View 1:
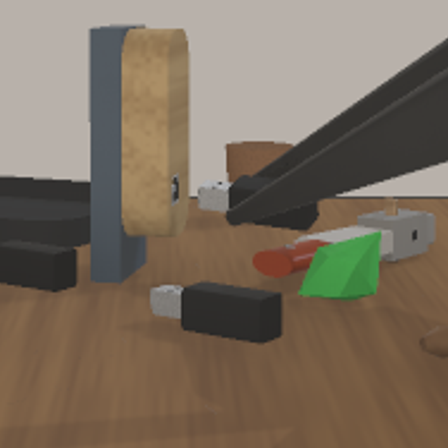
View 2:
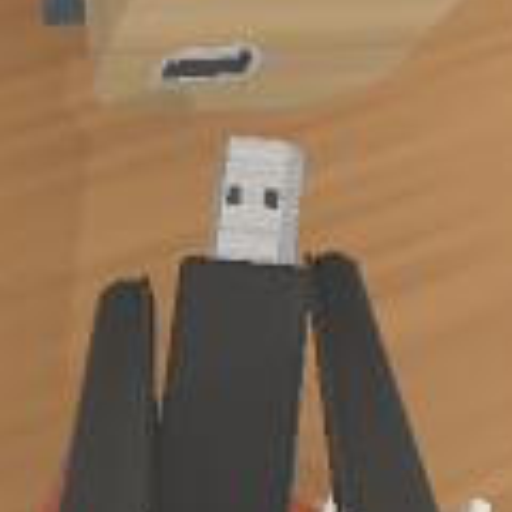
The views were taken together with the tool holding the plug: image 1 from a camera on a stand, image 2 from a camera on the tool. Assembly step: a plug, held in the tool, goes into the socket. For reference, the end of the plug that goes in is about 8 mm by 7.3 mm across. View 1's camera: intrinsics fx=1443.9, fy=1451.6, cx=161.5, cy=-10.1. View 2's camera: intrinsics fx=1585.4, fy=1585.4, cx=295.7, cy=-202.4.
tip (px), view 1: [202, 193]
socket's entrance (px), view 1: [175, 189]
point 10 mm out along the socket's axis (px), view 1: [205, 190]
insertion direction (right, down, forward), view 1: [-0.97, 0.00, 0.24]
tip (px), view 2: [261, 147]
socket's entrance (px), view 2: [208, 63]
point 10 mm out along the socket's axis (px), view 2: [221, 164]
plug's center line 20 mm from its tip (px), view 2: [237, 362]
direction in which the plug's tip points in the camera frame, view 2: [0.10, -0.88, 0.47]
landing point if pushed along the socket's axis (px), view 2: [250, 67]
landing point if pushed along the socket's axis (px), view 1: [178, 192]
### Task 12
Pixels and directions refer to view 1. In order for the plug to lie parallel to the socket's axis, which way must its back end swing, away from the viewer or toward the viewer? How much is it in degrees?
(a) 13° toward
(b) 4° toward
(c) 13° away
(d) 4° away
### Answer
c
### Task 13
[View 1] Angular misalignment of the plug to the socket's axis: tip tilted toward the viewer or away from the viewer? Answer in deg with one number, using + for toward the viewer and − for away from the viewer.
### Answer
-13
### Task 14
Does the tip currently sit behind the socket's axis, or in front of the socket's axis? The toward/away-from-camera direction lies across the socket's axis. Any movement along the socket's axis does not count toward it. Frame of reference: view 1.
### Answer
behind
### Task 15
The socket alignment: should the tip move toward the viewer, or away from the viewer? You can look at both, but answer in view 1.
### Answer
toward
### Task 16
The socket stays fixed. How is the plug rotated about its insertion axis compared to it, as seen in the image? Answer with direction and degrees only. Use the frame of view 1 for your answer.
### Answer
counterclockwise 16 degrees
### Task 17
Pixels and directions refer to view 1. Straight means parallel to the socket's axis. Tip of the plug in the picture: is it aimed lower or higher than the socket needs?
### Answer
higher
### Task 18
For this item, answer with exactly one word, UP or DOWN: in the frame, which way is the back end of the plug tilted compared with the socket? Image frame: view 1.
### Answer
DOWN
